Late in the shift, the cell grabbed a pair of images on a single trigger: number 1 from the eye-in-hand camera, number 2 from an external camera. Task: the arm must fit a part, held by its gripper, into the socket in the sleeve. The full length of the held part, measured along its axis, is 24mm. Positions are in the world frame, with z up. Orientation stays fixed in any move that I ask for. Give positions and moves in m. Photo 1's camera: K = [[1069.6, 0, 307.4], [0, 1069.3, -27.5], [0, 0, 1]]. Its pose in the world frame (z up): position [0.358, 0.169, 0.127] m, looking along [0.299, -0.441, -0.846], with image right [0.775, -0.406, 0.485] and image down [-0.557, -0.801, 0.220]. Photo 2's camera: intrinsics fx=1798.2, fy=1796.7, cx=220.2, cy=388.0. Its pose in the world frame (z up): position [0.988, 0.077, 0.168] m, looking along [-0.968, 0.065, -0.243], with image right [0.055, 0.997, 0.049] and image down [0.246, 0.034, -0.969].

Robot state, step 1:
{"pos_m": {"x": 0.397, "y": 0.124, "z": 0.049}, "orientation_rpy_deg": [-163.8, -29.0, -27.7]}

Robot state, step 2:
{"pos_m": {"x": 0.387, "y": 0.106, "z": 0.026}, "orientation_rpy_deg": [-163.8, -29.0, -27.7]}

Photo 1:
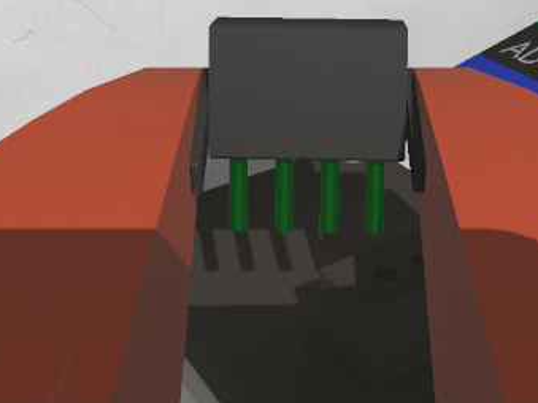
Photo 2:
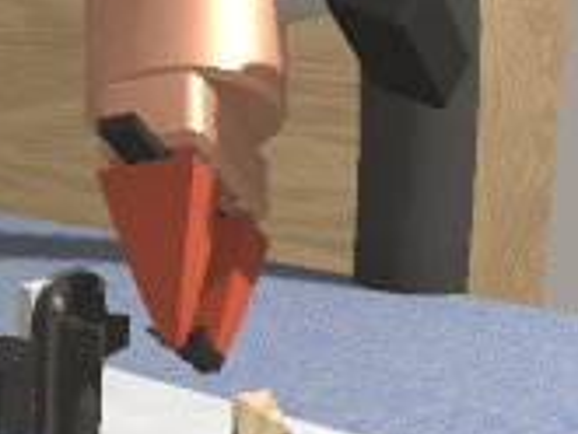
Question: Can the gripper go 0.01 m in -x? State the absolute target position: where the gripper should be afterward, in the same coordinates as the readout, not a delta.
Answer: {"x": 0.377, "y": 0.106, "z": 0.026}

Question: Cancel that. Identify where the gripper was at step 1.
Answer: {"x": 0.397, "y": 0.124, "z": 0.049}
